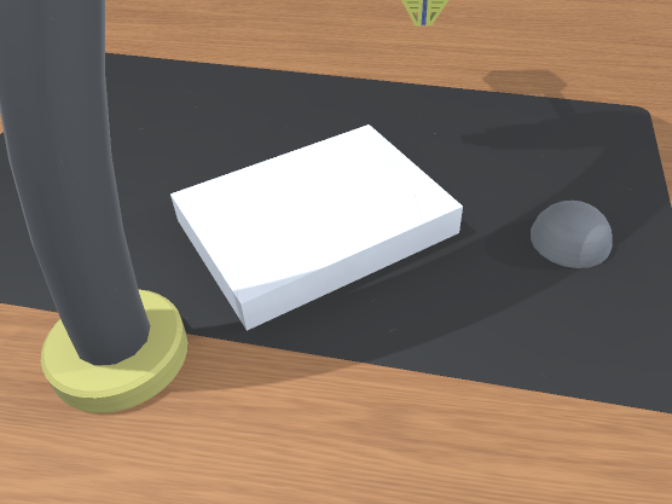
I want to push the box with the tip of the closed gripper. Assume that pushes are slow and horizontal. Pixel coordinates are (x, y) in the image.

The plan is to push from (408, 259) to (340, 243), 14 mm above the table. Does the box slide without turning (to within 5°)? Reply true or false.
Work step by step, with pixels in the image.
In the image, it goes mostly left.
The center of mass is at (316, 213).
The push's line passes below the center of mass.
Pushing left, below the center of mass, turns it clockwise.
Answer: false
